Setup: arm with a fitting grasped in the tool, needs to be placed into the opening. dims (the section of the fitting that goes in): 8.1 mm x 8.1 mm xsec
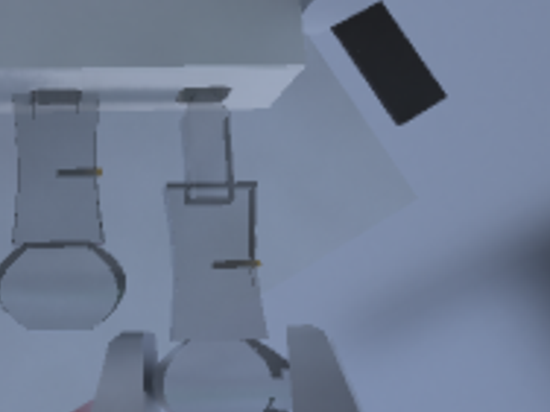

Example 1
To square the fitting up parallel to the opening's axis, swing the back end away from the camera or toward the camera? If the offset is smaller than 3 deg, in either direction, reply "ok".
ok
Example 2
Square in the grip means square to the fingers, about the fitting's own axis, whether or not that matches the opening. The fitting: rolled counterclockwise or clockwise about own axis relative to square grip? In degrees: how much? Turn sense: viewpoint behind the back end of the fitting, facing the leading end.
Hard to tell from this view: probably between 36 deg clockwise and 4 deg clockwise. I'd look again from closer, or from another side.
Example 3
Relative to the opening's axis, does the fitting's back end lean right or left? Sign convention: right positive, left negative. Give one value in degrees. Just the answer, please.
0
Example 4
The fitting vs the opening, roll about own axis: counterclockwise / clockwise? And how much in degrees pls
Unclear from this view: somewhere between 24 deg clockwise and 7 deg counterclockwise. I'd look again from closer, or from another side.
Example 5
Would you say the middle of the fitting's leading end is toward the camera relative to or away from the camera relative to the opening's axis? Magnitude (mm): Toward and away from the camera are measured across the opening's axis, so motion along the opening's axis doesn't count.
0.0 mm
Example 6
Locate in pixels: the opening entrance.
(203, 95)
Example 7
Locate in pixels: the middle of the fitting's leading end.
(203, 96)
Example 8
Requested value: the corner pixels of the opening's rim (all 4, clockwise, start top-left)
(182, 87), (233, 86), (222, 102), (174, 103)
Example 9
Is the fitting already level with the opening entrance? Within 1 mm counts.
yes
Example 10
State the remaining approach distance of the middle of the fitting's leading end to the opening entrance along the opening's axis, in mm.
0.2 mm
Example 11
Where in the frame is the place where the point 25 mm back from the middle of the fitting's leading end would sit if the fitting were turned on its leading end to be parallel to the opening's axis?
(211, 228)
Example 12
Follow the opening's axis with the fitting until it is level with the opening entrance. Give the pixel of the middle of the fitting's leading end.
(202, 95)
